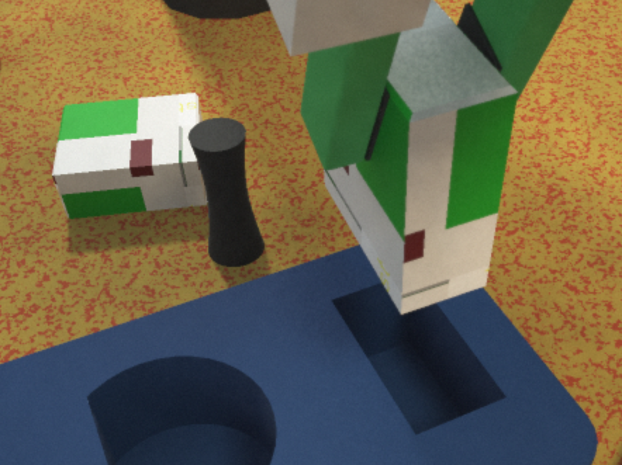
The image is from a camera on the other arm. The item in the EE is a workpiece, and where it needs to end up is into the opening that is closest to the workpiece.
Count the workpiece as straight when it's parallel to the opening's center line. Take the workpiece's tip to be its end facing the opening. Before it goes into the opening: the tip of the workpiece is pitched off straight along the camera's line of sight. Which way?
Away from the lens
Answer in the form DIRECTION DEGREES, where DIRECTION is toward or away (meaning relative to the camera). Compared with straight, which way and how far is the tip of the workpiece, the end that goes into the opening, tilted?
away 3
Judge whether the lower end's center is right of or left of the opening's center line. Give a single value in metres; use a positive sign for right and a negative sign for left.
-0.0043
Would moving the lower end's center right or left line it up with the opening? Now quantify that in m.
Right, 0.0043 m
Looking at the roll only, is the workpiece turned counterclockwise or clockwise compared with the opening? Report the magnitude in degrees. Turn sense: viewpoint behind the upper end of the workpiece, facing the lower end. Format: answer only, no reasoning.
Clockwise, 3°
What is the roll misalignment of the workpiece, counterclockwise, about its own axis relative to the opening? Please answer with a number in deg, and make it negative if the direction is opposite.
-3
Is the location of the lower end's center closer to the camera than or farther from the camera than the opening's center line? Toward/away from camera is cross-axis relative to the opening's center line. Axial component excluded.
Farther
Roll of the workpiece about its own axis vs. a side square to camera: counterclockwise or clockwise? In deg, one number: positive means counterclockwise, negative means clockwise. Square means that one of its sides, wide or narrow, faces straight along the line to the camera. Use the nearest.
26
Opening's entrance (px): (414, 346)
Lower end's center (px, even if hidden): (400, 235)
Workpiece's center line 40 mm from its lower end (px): (407, 74)
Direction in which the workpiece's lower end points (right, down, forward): [0.01, 0.62, 0.78]
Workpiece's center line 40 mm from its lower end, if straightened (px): (406, 67)
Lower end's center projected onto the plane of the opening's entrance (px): (397, 338)
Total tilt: 3°
